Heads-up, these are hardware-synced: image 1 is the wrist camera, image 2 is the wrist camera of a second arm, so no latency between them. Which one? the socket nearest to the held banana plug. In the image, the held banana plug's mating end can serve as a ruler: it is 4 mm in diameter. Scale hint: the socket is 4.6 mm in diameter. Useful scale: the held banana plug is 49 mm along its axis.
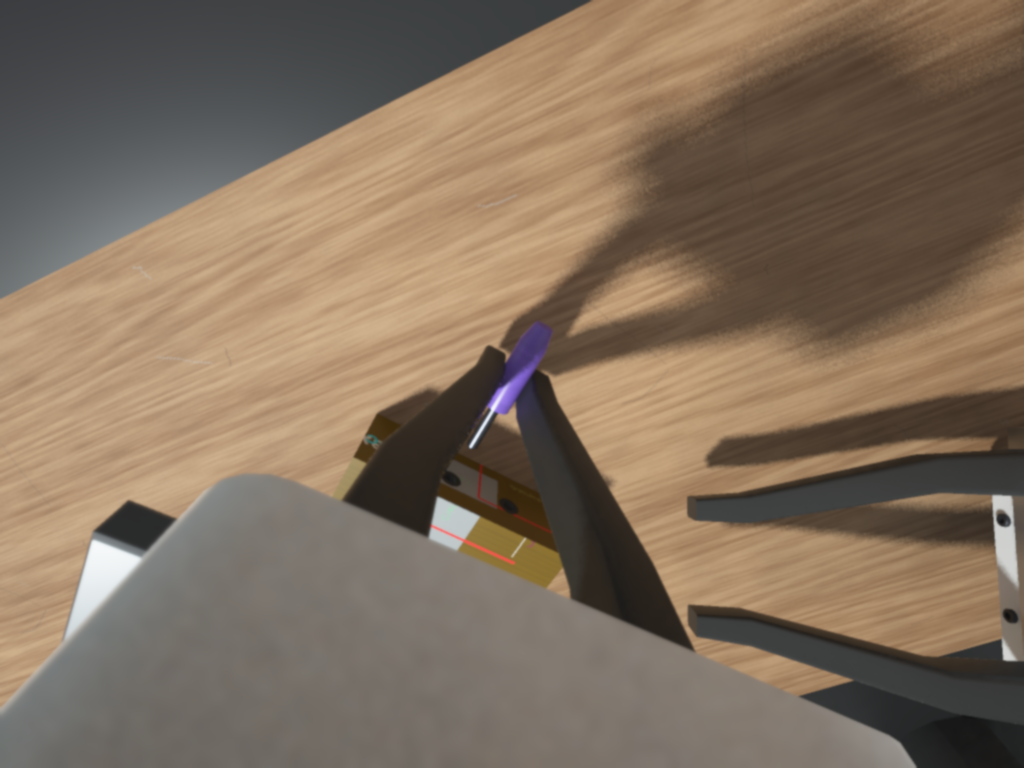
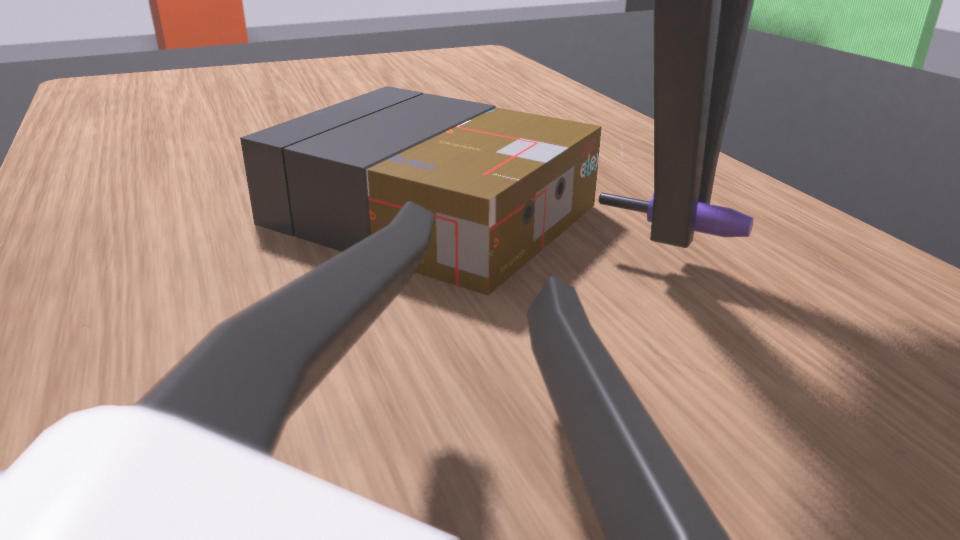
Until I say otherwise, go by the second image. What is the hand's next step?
It's lined up and straight, so push it straight in.

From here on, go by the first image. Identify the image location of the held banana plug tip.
(471,446)

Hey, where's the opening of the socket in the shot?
(450,478)

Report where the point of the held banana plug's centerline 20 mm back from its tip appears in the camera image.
(499,400)

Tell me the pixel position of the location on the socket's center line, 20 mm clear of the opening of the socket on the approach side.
(478,435)

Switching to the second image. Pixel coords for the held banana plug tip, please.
(600,198)

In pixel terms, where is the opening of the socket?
(560,188)

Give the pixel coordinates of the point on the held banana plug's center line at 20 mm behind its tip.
(657,209)

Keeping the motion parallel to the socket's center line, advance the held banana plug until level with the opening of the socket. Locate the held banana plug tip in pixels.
(560,188)

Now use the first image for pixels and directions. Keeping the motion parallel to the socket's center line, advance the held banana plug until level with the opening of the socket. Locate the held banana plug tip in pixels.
(451,478)

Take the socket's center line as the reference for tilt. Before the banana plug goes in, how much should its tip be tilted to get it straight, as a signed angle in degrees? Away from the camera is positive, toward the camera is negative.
-2°
